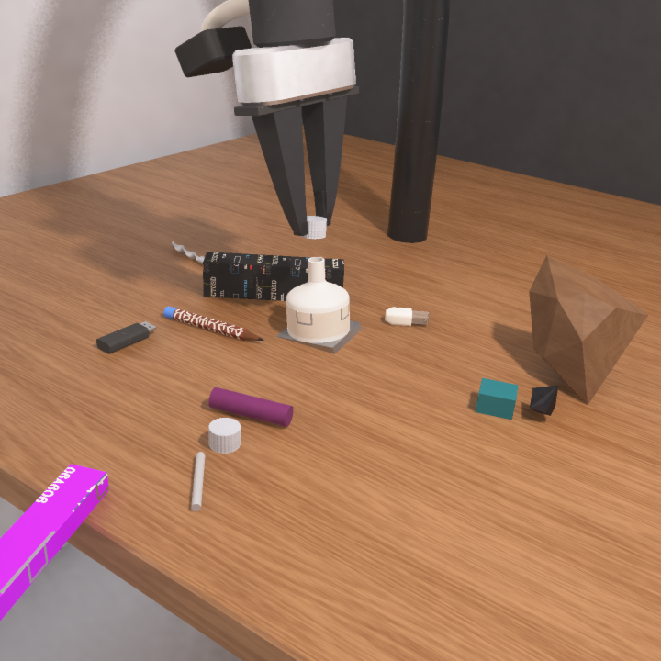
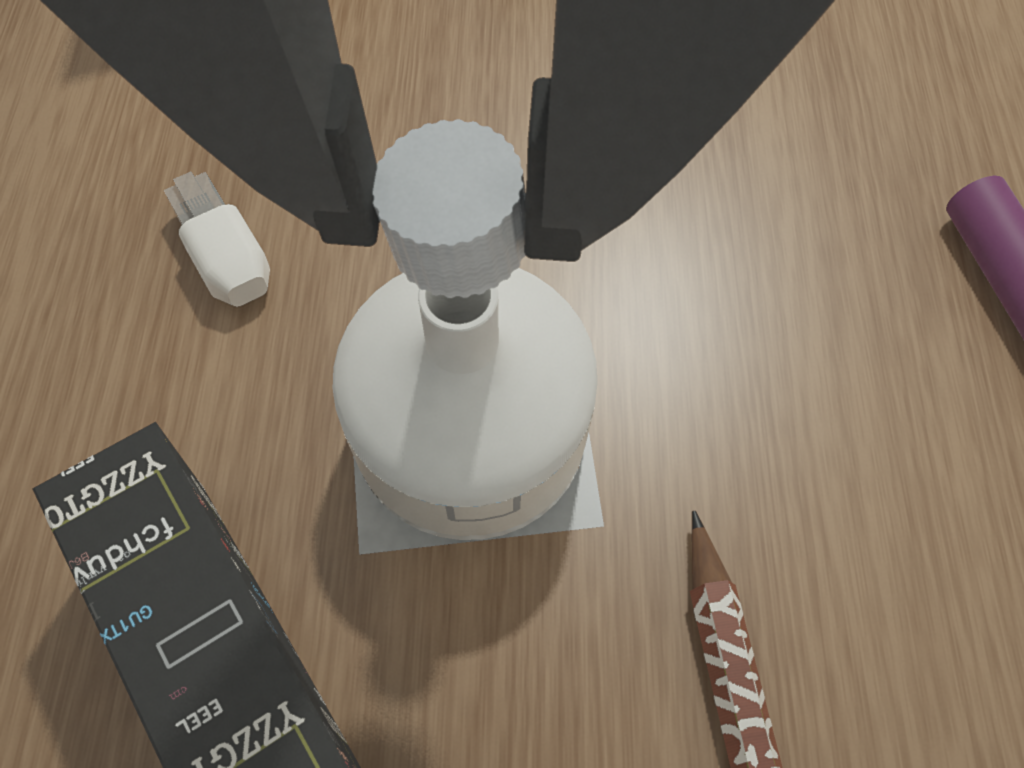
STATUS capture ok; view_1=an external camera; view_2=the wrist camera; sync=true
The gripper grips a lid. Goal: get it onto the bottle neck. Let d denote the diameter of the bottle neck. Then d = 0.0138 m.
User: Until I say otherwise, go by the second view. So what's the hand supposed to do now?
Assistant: Tilt the lid's back end 5° right, pivoting on its leading end. Move the lid 1 mm left and 1 mm away from the camera. Then push it straight on.

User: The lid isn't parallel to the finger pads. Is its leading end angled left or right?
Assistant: right
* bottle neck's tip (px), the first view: (316, 259)
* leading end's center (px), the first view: (313, 235)
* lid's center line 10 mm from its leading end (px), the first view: (313, 223)
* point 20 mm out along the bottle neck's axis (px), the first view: (315, 236)
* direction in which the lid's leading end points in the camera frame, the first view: [-0.05, 0.93, 0.36]
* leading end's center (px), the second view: (460, 236)
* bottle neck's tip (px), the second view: (458, 294)
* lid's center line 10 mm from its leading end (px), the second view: (451, 198)
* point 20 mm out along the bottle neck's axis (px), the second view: (452, 232)
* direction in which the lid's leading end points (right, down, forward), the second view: [0.09, 0.42, 0.90]
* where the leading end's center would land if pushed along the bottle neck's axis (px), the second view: (465, 301)
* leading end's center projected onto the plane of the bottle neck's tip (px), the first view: (313, 259)

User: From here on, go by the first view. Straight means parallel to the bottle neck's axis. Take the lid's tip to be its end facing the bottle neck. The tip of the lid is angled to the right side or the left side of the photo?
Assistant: It is angled to the left side.

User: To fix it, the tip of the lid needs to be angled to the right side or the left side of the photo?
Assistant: It needs to be angled to the right side.

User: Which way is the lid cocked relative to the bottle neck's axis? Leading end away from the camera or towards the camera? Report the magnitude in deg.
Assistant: 4° towards

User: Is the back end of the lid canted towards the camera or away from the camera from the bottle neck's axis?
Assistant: away

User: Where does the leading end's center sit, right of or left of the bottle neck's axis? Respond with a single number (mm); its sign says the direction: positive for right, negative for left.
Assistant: -2

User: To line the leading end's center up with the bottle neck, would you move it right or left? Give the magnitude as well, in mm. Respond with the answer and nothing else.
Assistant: 2 mm right
